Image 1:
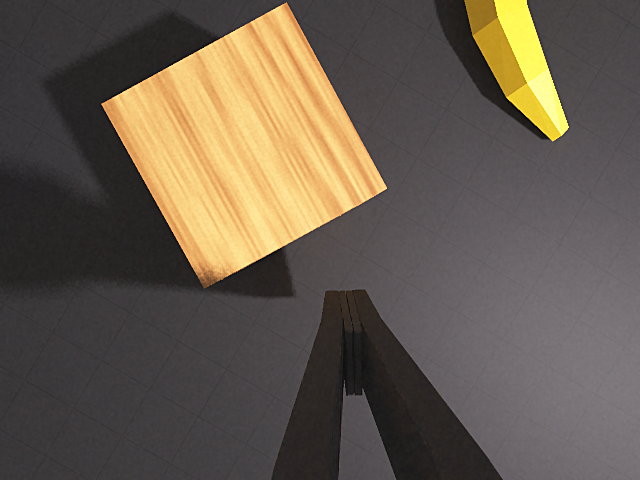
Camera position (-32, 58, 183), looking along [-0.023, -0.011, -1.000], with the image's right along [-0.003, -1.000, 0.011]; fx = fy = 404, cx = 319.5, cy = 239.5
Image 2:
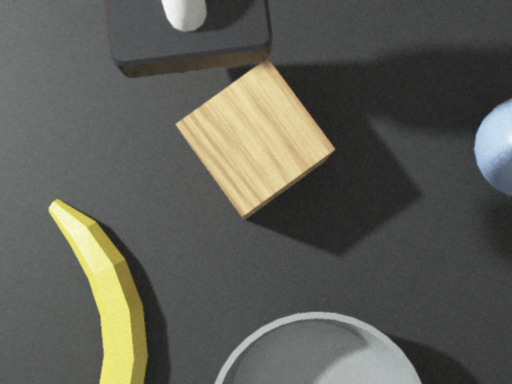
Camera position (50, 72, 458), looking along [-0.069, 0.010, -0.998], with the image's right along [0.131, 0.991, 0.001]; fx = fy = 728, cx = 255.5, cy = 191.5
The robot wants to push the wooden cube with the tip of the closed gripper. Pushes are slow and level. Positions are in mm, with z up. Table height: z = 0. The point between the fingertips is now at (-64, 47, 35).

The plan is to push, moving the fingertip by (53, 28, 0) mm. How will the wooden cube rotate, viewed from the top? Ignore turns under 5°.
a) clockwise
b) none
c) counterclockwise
b

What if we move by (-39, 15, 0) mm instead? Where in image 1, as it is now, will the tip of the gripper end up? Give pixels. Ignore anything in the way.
(306, 423)

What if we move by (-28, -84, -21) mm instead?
(540, 371)

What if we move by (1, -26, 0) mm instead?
(415, 314)
